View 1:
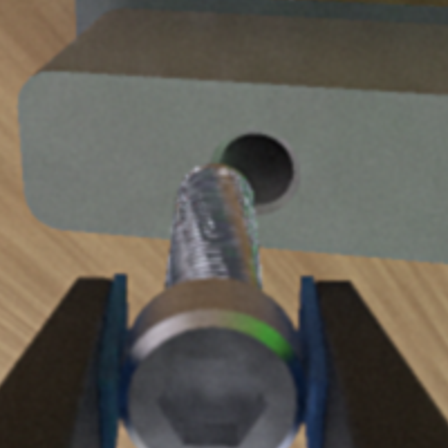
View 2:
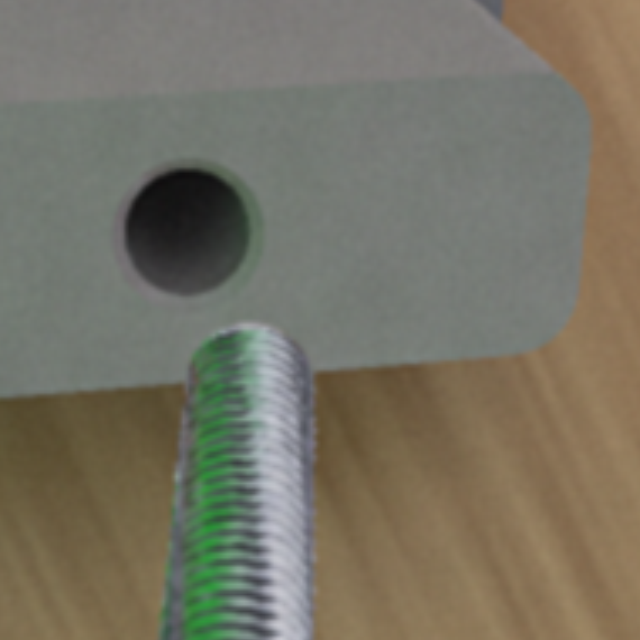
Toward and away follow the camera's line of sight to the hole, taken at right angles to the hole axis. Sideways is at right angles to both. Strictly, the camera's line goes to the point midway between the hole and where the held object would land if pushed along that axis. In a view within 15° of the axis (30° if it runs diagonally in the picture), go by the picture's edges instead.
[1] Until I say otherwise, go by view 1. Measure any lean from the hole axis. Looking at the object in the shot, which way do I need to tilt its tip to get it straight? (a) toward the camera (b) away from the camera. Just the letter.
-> a
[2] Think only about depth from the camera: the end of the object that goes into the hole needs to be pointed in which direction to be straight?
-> Toward the camera
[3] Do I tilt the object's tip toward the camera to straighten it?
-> Yes.
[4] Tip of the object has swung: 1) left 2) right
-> 1
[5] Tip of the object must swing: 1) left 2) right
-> 2
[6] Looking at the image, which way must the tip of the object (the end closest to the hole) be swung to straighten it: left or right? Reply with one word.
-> right
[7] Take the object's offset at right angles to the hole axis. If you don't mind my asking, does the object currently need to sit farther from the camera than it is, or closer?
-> farther
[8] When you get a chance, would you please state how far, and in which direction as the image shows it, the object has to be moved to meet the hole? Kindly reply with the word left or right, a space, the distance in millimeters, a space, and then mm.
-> right 3.2 mm
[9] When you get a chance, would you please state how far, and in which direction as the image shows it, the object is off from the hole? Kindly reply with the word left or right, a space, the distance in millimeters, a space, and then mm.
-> left 3.2 mm
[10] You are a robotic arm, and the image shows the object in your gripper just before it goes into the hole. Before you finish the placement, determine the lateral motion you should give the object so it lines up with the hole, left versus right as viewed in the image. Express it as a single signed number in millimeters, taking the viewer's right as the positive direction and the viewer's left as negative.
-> +3.2 mm
